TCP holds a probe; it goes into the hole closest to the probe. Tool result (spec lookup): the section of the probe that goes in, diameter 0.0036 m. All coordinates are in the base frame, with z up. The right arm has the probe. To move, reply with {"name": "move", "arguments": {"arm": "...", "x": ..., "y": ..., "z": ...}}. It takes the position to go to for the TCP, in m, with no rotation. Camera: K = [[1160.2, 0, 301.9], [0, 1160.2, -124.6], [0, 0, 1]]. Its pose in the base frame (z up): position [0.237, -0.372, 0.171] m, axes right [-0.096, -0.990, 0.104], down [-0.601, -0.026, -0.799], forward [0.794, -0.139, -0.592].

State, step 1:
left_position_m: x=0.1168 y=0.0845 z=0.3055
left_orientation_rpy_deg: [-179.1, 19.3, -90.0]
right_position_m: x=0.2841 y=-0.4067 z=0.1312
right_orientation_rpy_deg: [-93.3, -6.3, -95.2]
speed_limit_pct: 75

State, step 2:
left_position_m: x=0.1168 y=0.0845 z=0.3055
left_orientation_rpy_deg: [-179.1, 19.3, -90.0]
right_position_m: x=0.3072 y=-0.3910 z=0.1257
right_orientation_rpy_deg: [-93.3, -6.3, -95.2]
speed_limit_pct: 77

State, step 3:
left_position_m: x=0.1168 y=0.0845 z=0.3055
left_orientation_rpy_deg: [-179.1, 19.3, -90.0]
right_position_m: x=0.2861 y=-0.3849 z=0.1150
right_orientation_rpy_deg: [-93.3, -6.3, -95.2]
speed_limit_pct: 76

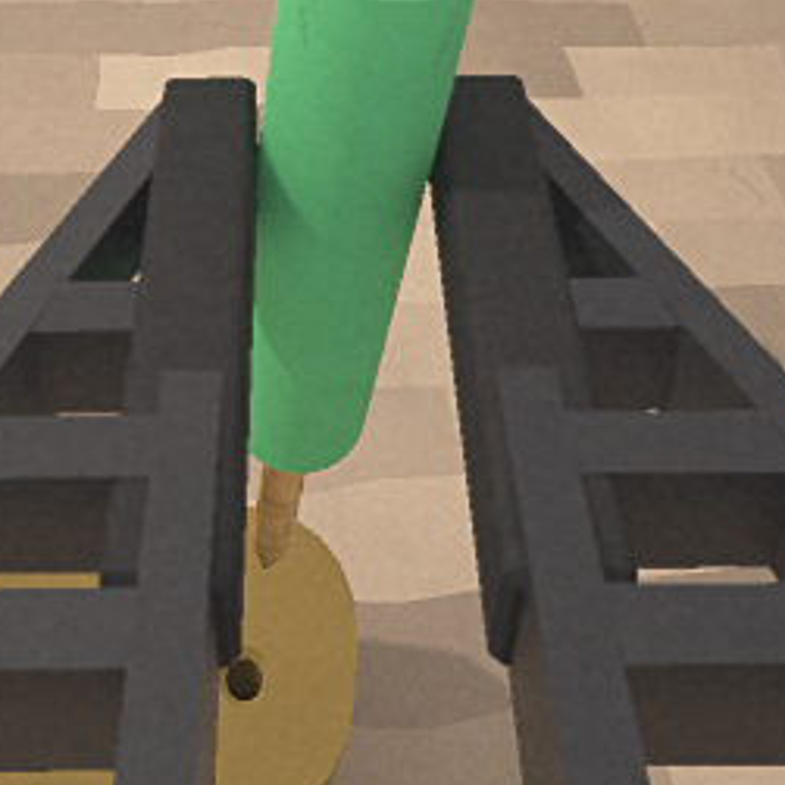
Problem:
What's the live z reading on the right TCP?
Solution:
0.1150
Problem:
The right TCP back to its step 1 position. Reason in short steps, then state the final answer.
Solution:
Now at x=0.2861 y=-0.3849 z=0.1150
Move by x=-0.0020 y=-0.0218 z=0.0162
x: 0.2861 - 0.0020 = 0.2841
y: -0.3849 - 0.0218 = -0.4067
z: 0.1150 + 0.0162 = 0.1312
=> {"name": "move", "arguments": {"arm": "right", "x": 0.2841, "y": -0.4067, "z": 0.1312}}
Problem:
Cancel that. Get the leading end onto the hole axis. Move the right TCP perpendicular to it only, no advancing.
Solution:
{"name": "move", "arguments": {"arm": "right", "x": 0.2861, "y": -0.3849, "z": 0.1150}}
